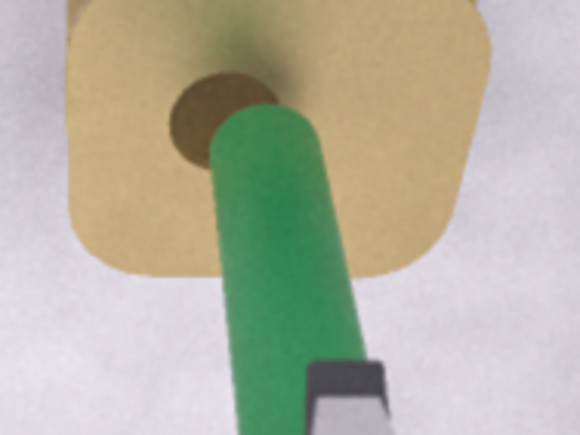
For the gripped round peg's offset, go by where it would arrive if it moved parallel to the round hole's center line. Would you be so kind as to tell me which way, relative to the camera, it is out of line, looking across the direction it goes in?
Away from the camera
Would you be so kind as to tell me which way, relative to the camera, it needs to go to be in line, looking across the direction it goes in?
Toward the camera
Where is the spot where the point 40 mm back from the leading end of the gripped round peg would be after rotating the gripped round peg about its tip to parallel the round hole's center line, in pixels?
(306, 335)
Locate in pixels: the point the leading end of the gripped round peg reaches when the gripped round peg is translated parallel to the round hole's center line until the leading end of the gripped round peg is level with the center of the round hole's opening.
(258, 122)
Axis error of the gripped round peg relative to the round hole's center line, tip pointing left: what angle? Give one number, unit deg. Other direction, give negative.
-2
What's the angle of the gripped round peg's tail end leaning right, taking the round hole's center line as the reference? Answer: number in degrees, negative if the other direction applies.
-2
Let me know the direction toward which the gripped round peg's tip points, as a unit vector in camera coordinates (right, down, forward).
[-0.08, -0.69, 0.72]
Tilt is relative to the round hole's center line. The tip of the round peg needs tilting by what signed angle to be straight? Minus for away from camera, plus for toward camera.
+2°
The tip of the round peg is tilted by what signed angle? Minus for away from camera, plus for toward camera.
-2°
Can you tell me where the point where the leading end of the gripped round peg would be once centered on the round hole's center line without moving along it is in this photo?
(231, 150)
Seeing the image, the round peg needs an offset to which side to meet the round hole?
The left
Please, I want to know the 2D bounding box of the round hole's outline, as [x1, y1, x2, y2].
[168, 72, 282, 171]
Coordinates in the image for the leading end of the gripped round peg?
(264, 148)
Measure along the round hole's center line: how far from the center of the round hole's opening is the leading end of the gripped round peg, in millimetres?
7 mm
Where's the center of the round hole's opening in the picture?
(225, 123)
